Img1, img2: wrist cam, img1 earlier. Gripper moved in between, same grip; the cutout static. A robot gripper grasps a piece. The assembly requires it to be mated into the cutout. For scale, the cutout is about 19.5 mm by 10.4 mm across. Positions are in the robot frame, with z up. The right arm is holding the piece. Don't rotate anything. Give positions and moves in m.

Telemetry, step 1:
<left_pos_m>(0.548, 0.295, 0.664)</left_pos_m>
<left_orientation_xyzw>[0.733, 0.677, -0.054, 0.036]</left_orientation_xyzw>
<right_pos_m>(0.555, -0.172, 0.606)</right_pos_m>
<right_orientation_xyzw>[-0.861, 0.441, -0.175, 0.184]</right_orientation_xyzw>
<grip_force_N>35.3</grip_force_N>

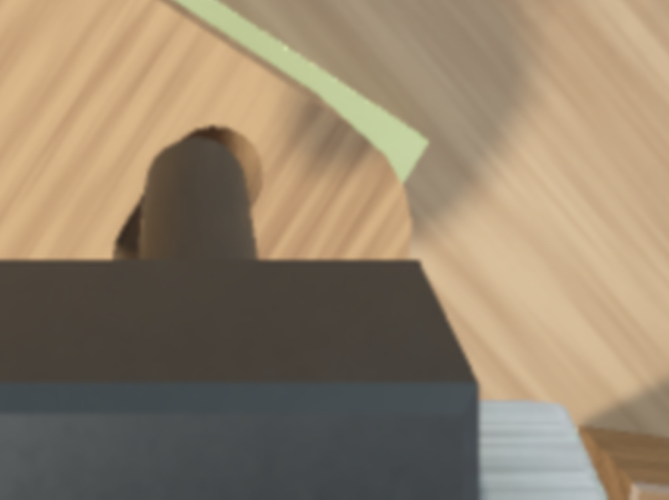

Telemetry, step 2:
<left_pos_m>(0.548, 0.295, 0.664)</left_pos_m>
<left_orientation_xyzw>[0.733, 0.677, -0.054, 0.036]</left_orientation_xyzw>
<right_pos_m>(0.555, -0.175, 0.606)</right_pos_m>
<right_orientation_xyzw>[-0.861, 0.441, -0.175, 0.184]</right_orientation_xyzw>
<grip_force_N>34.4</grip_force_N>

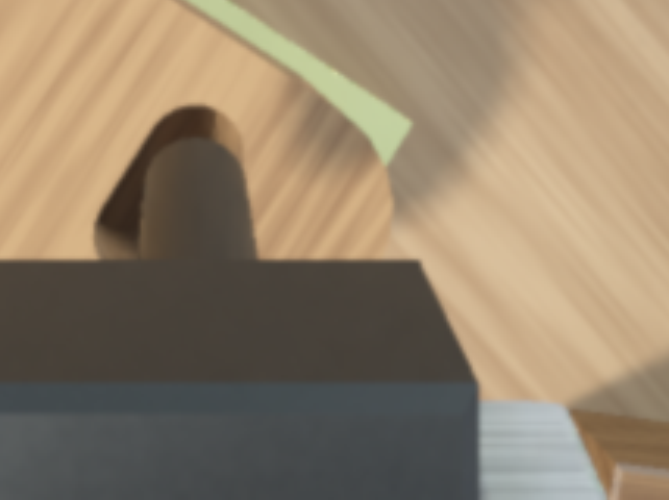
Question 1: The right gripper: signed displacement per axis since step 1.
(0.000, -0.003, 0.000)
